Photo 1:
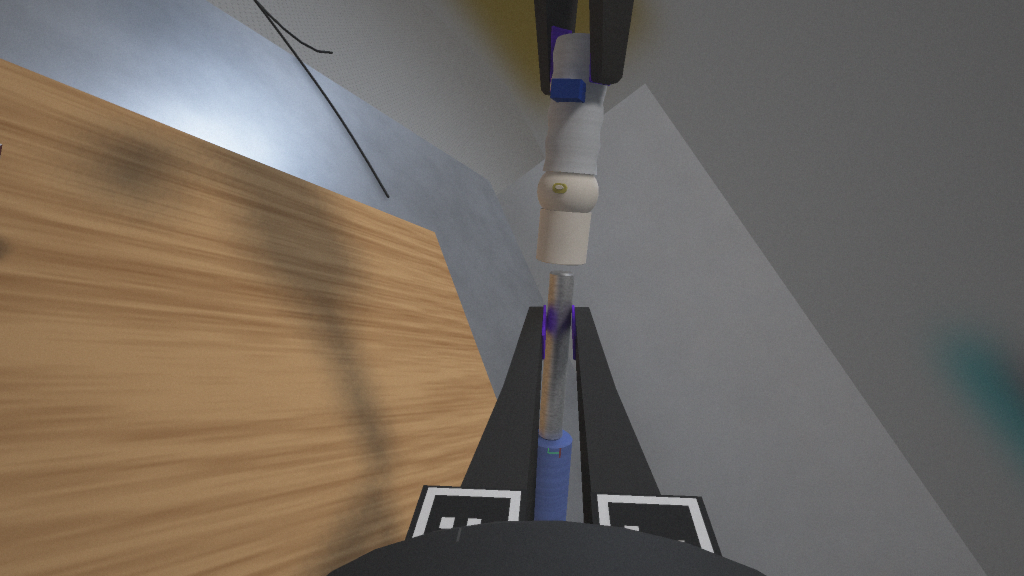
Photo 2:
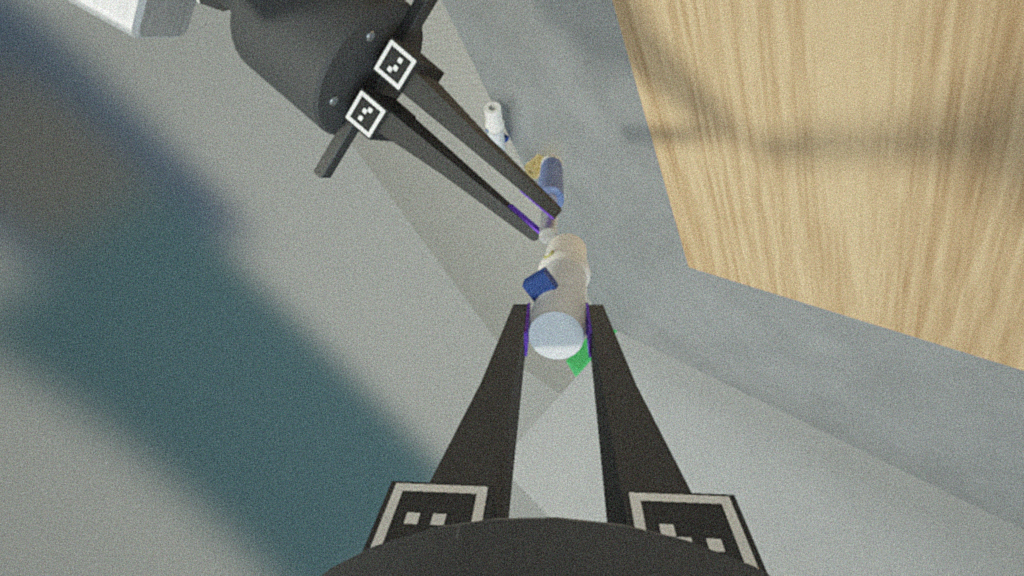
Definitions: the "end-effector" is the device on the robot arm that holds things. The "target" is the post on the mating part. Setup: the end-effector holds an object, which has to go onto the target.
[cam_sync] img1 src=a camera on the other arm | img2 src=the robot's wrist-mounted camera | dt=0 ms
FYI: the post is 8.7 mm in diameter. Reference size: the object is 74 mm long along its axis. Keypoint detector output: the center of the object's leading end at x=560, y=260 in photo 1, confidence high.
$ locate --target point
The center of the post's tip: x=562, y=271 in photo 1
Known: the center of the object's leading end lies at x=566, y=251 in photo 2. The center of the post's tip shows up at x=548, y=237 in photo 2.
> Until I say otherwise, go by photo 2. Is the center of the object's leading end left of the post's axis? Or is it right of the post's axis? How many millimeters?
right, 8.6 mm
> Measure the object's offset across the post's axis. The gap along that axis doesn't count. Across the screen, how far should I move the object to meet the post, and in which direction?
8.6 mm to the left
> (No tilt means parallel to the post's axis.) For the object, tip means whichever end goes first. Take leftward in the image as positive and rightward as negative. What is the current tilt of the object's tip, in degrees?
-3.6°
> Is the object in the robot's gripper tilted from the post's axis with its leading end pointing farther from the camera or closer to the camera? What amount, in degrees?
farther, 0.9 degrees
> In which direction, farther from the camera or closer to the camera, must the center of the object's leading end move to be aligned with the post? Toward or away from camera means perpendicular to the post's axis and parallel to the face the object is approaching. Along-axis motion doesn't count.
closer
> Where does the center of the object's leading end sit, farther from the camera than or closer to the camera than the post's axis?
farther
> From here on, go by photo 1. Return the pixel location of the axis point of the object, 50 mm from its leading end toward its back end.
x=575, y=118
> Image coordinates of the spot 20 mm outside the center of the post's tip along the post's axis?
x=566, y=213
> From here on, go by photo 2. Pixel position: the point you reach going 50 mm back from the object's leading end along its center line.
x=560, y=301
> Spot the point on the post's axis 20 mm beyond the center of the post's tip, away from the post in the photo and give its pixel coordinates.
x=547, y=253
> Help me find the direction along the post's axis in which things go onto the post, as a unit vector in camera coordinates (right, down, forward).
[0.08, -0.44, 0.89]
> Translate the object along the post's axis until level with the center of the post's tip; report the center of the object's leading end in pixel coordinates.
x=566, y=249
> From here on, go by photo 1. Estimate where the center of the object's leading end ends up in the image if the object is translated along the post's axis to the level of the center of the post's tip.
x=560, y=268
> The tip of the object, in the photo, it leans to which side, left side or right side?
left
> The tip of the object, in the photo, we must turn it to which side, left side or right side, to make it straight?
right
